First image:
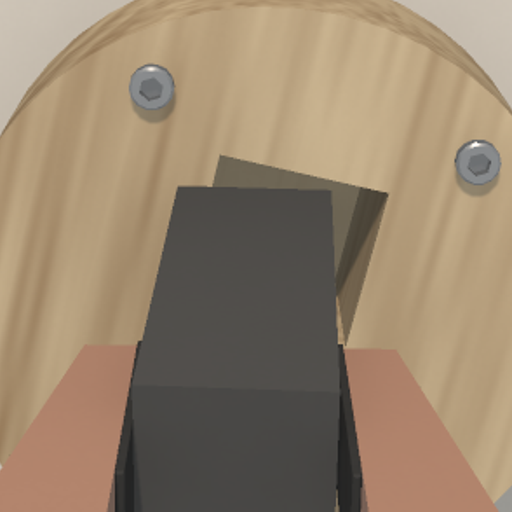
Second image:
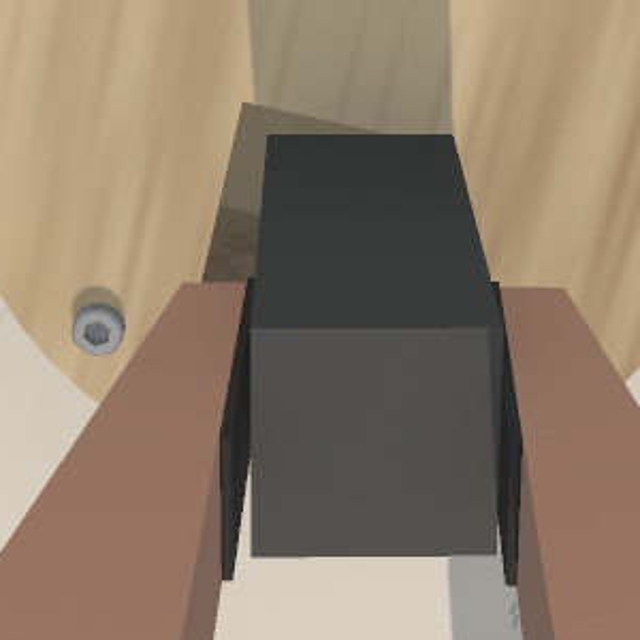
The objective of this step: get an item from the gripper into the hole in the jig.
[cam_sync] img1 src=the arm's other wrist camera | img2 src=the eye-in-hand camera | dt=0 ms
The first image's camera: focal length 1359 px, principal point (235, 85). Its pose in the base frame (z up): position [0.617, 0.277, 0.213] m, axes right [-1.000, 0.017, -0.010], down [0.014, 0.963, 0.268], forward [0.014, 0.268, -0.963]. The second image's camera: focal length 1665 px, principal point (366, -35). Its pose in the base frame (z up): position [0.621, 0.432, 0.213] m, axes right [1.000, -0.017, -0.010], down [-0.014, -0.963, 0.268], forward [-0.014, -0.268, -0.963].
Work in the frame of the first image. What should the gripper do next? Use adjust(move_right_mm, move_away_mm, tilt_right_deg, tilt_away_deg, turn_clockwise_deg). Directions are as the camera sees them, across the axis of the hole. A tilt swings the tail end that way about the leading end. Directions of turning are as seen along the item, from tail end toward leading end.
adjust(4.4, -0.1, 2, -3, 13)

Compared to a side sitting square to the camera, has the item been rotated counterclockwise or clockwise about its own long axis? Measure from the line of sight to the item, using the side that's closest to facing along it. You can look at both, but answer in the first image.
Counterclockwise
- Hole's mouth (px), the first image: (283, 253)
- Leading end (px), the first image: (253, 257)
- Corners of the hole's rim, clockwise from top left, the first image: (219, 154), (389, 193), (345, 347), (181, 311)
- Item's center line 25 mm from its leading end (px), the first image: (245, 347)
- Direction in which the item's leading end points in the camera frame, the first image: [0.05, -0.32, 0.95]
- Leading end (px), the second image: (359, 222)
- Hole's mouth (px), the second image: (322, 219)
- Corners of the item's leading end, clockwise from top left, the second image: (267, 134), (453, 134), (449, 307), (267, 308)
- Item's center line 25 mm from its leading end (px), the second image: (366, 311)
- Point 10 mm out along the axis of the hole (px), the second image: (319, 256)
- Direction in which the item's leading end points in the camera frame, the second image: [-0.03, -0.21, 0.98]
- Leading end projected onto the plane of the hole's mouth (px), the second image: (359, 217)
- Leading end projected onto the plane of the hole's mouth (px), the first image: (253, 254)
